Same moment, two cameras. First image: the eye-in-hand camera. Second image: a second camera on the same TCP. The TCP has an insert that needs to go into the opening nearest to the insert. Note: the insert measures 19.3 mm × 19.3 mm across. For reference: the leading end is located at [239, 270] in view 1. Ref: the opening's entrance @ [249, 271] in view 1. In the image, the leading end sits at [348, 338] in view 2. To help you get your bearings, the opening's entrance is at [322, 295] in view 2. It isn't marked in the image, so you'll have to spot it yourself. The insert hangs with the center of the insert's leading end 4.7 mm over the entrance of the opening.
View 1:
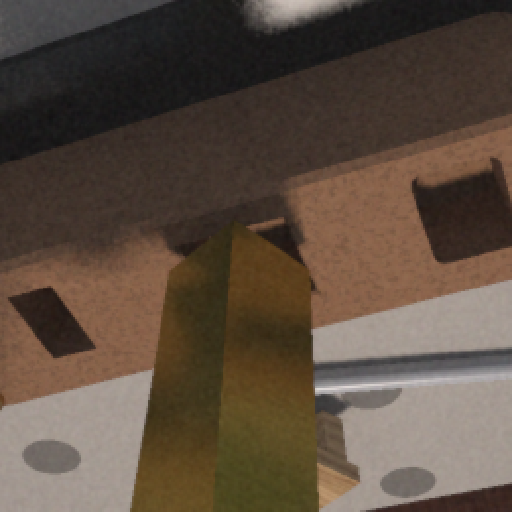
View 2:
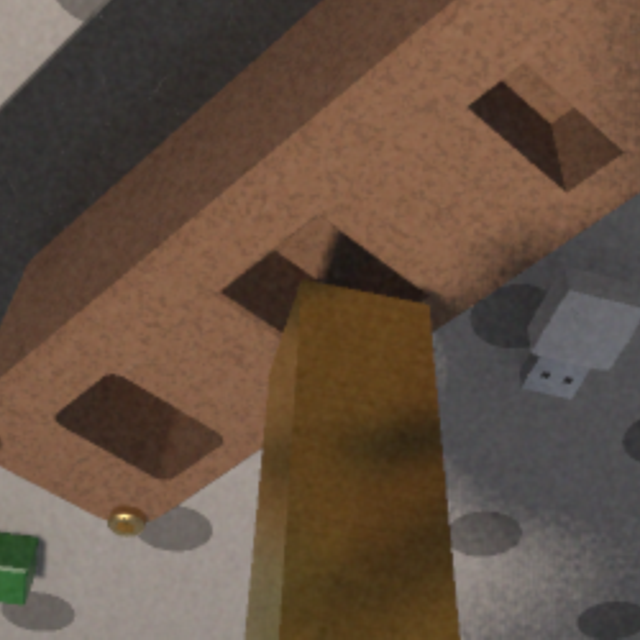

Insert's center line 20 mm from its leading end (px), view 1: [233, 362]
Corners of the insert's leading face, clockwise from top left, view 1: [169, 270], [234, 219], [310, 269], [243, 316]
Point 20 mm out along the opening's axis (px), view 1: [250, 357]
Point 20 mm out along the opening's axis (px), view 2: [312, 407]
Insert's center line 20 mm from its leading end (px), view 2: [347, 453]
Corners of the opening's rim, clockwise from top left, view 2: [219, 295], [318, 217], [424, 295], [325, 365]
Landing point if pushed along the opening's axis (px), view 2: [349, 314]
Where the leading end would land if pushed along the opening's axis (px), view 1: [239, 251]

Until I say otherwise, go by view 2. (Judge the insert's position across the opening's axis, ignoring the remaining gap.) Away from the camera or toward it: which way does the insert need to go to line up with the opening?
toward

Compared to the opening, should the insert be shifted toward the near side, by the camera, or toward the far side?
Toward the near side, 4 mm.

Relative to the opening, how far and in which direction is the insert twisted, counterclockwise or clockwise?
It's twisted 28° counterclockwise.

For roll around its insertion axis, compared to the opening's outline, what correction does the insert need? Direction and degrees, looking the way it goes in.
Clockwise 28°

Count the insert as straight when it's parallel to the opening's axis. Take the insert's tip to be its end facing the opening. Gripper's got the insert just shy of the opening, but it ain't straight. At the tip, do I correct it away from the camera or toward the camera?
Toward

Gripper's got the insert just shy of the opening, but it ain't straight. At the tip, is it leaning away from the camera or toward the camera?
Away

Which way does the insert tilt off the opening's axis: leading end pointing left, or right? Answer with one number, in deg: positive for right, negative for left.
-2

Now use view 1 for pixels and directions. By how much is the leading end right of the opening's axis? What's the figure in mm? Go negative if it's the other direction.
-2
